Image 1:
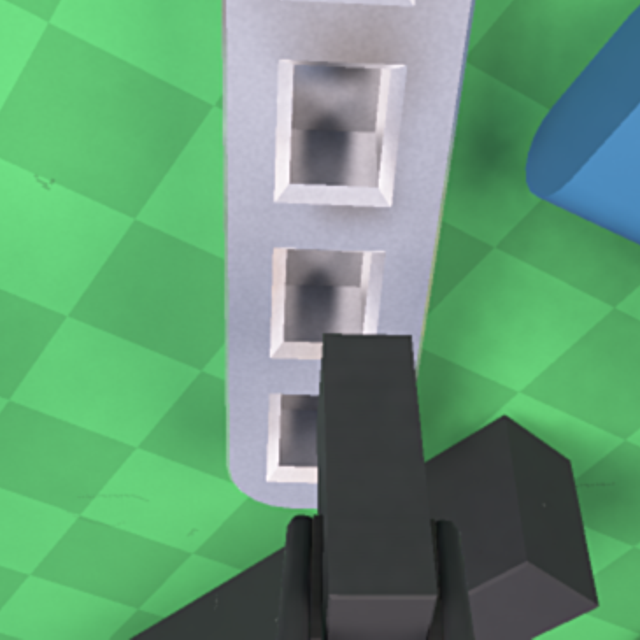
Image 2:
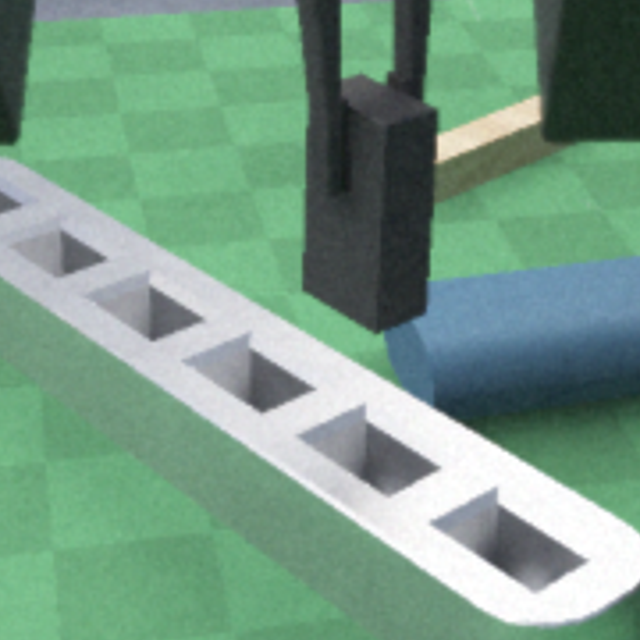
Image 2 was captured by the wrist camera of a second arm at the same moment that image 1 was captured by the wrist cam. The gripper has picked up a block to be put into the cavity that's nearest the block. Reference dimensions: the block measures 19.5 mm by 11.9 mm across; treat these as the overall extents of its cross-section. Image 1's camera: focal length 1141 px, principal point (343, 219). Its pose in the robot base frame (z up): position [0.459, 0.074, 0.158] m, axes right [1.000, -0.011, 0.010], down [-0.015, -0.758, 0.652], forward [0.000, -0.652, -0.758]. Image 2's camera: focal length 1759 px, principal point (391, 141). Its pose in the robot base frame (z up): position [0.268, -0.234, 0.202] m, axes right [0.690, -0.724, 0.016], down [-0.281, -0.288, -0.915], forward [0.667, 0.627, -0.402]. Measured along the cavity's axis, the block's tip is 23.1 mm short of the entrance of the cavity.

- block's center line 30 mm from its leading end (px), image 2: (370, 146)
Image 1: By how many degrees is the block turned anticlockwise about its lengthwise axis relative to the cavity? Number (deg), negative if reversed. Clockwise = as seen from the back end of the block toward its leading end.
0
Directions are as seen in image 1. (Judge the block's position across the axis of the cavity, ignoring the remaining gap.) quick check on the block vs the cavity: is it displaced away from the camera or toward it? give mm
toward the camera, 8.8 mm
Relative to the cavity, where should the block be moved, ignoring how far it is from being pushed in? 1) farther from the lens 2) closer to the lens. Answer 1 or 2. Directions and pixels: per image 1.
1
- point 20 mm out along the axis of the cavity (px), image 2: (378, 348)
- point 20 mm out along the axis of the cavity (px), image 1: (325, 404)
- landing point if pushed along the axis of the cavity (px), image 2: (362, 416)
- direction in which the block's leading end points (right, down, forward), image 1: [-0.03, -0.67, 0.74]
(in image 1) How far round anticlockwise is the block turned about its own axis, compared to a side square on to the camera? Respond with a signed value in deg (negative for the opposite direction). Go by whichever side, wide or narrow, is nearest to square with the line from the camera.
-6
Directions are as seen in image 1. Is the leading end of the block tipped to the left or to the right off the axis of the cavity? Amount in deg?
left, 1 degree
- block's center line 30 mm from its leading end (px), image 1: (372, 572)
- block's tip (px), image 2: (363, 303)
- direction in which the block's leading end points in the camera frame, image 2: [-0.05, 0.91, 0.40]
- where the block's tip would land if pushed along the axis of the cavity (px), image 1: (358, 266)
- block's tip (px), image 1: (362, 379)
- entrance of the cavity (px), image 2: (377, 447)
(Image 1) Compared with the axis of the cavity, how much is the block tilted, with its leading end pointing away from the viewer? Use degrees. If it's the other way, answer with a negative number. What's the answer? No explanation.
-1
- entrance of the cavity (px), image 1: (325, 307)
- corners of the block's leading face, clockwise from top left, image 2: (301, 292), (352, 273), (426, 315), (375, 336)
